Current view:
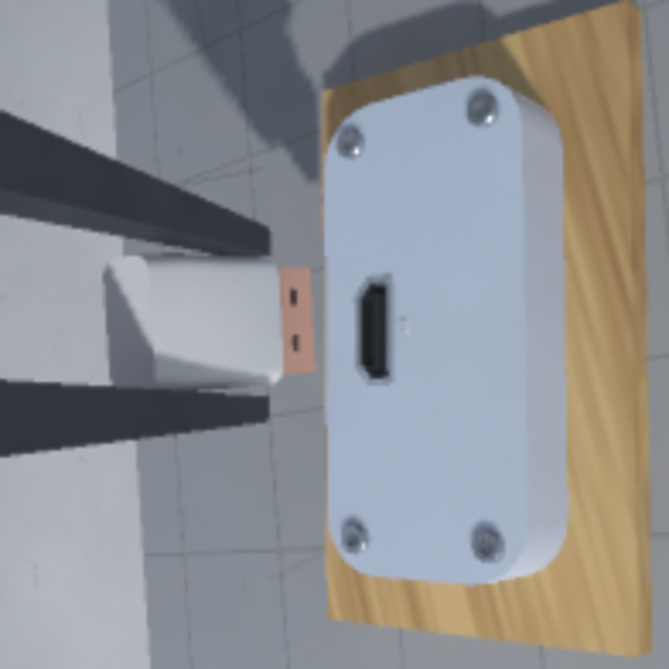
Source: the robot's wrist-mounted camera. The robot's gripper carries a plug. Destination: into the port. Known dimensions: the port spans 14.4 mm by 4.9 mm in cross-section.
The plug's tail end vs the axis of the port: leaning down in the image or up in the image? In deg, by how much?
down, 6°
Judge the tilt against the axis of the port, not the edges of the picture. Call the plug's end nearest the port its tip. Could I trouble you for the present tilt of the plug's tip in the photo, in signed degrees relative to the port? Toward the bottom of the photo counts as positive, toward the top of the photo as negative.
-6°
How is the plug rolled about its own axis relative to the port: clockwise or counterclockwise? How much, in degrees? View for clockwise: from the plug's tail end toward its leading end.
clockwise, 1°
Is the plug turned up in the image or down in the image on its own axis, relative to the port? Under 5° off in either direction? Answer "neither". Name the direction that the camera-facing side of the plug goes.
neither
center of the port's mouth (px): x=374, y=330
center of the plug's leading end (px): x=300, y=321
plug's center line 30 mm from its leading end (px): x=142, y=324
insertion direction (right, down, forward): [0.67, 0.01, 0.75]
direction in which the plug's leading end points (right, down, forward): [0.66, -0.09, 0.74]
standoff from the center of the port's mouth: 16.9 mm
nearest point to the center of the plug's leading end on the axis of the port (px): x=304, y=320
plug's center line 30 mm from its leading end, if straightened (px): x=141, y=297
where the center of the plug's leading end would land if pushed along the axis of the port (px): x=370, y=331
